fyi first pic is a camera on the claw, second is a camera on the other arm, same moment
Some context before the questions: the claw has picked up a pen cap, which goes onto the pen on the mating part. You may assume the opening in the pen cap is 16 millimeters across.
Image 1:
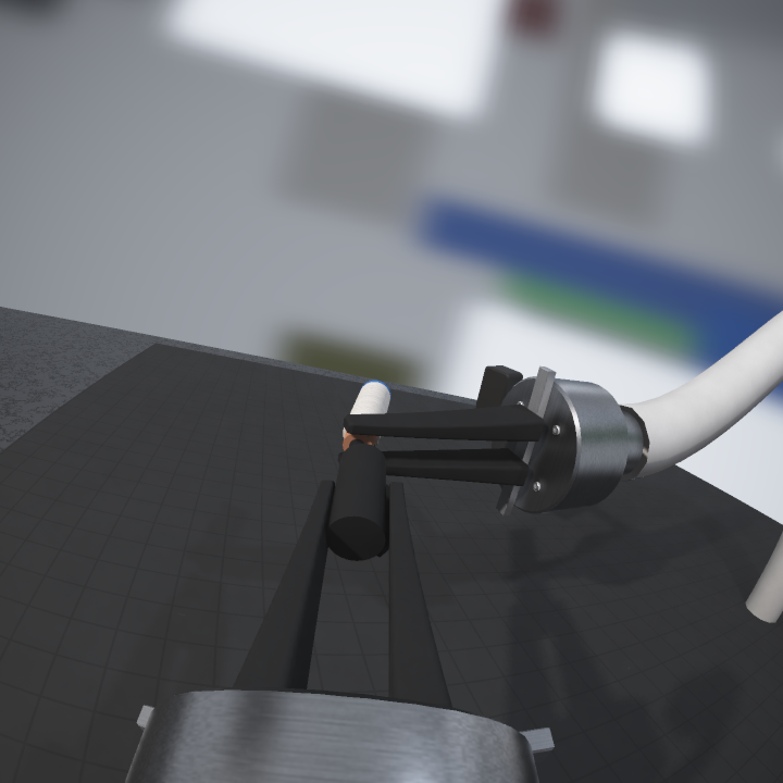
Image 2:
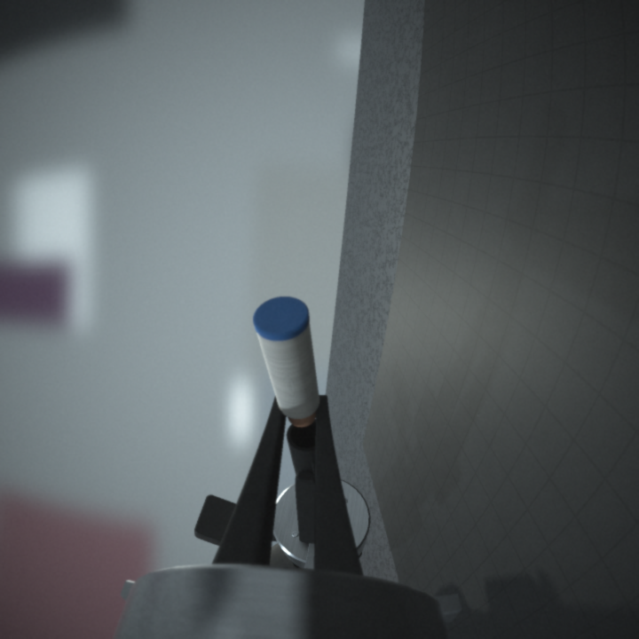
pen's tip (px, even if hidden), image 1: [354, 454]
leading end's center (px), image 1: [363, 463]
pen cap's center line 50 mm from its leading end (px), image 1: [355, 539]
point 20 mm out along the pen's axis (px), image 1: [346, 478]
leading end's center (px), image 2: [306, 433]
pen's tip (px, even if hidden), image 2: [303, 421]
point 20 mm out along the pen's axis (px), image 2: [307, 439]
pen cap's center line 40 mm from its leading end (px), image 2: [312, 469]
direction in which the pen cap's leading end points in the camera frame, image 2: [-0.05, -0.77, -0.63]
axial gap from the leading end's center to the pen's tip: 3.8 mm
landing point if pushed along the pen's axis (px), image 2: [305, 430]
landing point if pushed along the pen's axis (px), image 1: [364, 459]

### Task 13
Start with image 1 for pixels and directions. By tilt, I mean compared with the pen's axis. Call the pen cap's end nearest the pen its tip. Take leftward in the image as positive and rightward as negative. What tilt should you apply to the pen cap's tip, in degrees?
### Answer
-5.4°

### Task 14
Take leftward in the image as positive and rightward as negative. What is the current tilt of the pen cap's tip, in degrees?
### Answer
5.4°

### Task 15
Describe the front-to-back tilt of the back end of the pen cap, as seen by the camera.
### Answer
Leaning toward the camera

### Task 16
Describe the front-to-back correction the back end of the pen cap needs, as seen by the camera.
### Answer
Leaning away from the camera

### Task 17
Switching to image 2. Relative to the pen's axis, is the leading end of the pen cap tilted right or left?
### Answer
right

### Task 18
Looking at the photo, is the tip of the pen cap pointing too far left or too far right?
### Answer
It's pointing too far right.
